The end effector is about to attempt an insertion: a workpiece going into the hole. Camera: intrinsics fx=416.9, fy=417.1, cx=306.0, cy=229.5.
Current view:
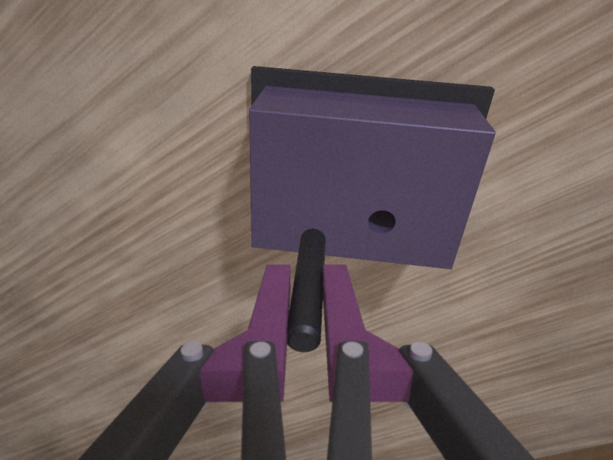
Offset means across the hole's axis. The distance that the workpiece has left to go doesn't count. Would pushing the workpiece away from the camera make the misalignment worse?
No
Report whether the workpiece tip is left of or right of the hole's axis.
Left
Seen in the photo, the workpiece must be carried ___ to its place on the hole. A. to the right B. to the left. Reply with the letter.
A
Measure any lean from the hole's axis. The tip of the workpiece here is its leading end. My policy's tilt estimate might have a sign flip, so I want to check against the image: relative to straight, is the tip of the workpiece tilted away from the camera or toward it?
The tip is tilted away from the camera.
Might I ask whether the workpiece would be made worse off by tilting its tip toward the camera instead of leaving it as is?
No
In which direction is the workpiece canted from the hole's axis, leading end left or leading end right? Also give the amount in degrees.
3 degrees left
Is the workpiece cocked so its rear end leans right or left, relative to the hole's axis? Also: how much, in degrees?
3 degrees right
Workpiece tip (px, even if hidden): (313, 238)
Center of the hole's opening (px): (381, 222)
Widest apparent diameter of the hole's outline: 28 px
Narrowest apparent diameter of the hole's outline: 23 px
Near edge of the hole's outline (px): (382, 210)
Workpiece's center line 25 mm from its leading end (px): (309, 275)
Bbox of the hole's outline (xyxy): [368, 210, 395, 233]
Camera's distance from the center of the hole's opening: 18.5 cm
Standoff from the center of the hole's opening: 28.2 mm
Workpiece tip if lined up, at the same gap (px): (385, 261)
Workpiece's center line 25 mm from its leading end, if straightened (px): (306, 281)
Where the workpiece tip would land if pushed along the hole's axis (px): (319, 201)
